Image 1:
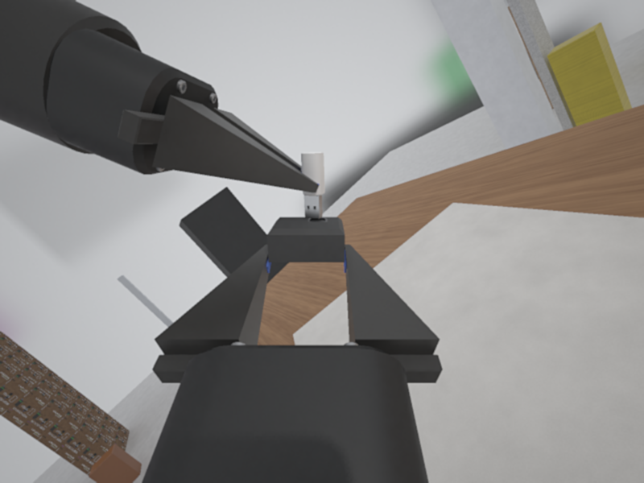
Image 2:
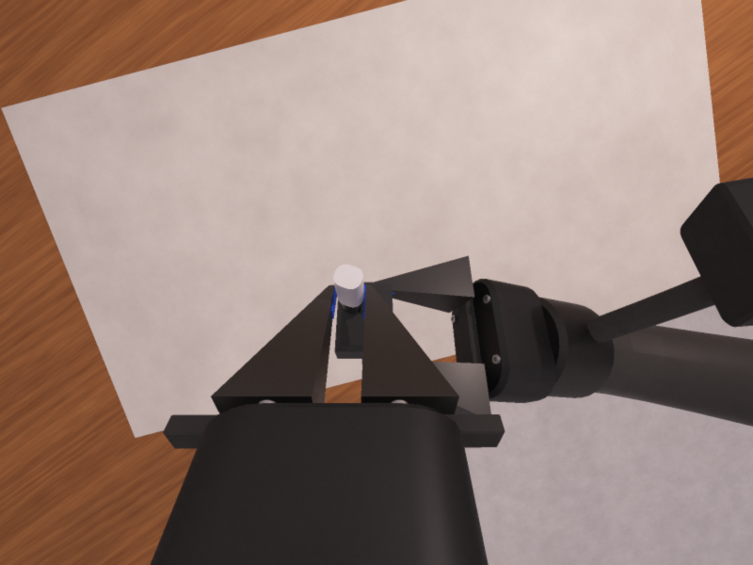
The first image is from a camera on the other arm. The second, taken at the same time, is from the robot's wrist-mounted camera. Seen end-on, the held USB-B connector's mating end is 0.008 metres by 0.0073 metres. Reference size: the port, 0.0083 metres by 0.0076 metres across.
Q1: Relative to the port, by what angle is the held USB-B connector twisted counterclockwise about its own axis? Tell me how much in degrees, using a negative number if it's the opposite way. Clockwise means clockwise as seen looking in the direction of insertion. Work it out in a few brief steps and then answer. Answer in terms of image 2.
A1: Across its leading end, its midline runs from (345, 303) to (359, 308)
Matched to the port, that would run from (344, 305) to (359, 305)
So it's rolled about 20° clockwise
So: -20

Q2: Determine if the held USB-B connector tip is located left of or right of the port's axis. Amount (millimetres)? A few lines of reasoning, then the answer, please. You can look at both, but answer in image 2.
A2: Leading end at (352, 305), port at (352, 304)
Gap along the axis ≈ 1.5 mm
Pushed straight in, it lands at (352, 306)
Its miss has a component of 0.7 px left
Scale that way ≈ 2.05 px/mm
Offset = 0.7 / 2.05 = 0.3 mm
So: left, 0.3 mm

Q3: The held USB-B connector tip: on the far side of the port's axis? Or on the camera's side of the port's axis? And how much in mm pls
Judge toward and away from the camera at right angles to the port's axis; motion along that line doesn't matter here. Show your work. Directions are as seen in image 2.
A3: Image 2: leading end at (352, 305), port at (352, 304)
Image 1: leading end at (314, 216), port at (317, 219)
Let g be the gap along the axis, d the offset away from image 2's camera, and s the offset to the right in image 2
s ≈ -0.3 mm
In image 2 it looks -0.8 mm out along the axis: 0.39 g + 0.92 d = -0.8
In image 1 it looks 1.5 mm out along the axis: 0.97 g + 0.04 d - 0.25 s = 1.5
Solving: g = 1.5 mm, d = -1.5 mm
So: camera's side, 1.5 mm
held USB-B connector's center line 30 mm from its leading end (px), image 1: (312, 157)
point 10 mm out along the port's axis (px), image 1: (317, 200)
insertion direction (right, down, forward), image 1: [0.00, 0.95, 0.30]
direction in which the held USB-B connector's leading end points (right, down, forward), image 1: [0.02, 0.95, 0.31]
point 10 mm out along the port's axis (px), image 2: (351, 295)
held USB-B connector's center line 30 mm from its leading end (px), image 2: (348, 279)
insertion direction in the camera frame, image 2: [-0.02, 0.46, 0.89]
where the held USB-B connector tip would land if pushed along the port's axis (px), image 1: (314, 219)
